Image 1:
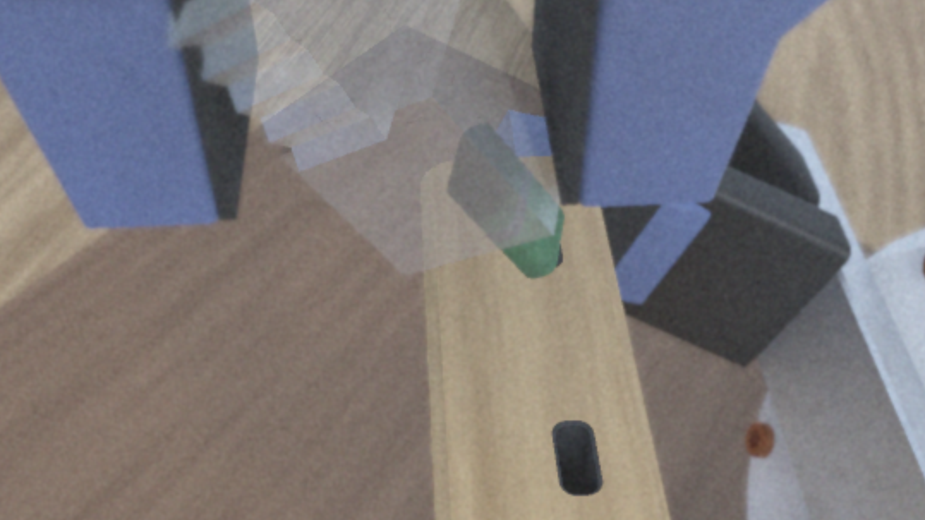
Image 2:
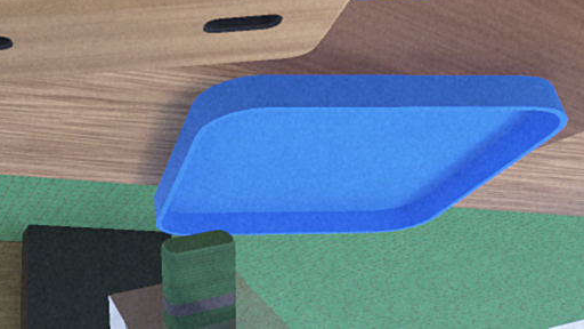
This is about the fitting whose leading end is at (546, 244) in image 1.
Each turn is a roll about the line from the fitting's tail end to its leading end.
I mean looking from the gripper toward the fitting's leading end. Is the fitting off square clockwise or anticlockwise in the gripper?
clockwise
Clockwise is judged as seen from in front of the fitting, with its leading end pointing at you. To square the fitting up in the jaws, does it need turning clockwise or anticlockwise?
clockwise
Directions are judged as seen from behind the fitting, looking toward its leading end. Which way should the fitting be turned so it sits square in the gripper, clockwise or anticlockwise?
anticlockwise
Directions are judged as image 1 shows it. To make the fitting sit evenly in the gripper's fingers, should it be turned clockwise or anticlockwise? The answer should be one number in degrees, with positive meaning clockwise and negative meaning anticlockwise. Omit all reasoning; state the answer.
-17
